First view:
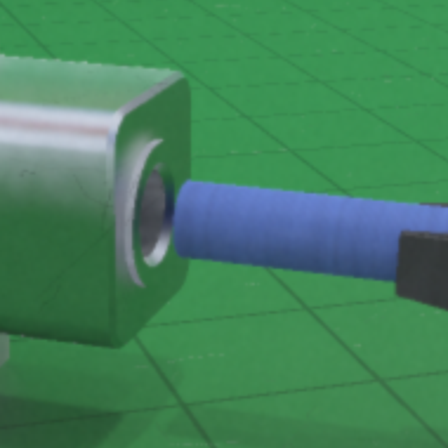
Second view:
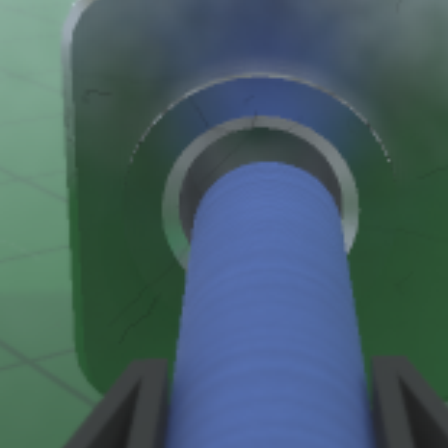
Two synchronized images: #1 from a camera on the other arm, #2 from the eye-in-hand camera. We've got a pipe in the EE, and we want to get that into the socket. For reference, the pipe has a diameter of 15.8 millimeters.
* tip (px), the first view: (185, 219)
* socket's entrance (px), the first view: (157, 214)
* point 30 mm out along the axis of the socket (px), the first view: (298, 229)
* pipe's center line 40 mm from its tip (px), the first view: (376, 240)
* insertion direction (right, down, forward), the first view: [-0.96, -0.12, 0.25]
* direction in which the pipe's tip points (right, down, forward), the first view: [-0.96, -0.12, 0.25]
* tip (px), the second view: (267, 233)
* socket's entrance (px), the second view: (260, 211)
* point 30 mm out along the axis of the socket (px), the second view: (260, 310)
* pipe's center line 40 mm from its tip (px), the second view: (269, 386)
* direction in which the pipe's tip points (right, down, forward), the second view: [-0.06, -0.29, 0.95]
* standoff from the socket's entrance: 5.8 mm
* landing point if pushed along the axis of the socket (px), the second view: (267, 217)
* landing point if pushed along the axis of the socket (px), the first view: (159, 216)
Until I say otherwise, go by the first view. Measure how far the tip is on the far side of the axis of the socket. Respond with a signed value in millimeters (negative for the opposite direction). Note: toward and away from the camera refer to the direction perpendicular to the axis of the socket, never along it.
0.9
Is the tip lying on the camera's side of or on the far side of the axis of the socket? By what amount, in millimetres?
far side, 0.9 mm
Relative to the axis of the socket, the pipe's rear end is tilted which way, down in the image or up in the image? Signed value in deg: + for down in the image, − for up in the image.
0
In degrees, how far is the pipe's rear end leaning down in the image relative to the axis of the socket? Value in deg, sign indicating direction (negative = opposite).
0
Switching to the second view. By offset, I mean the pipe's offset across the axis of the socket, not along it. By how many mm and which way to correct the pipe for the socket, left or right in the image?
0.7 mm left
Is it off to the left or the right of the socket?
right
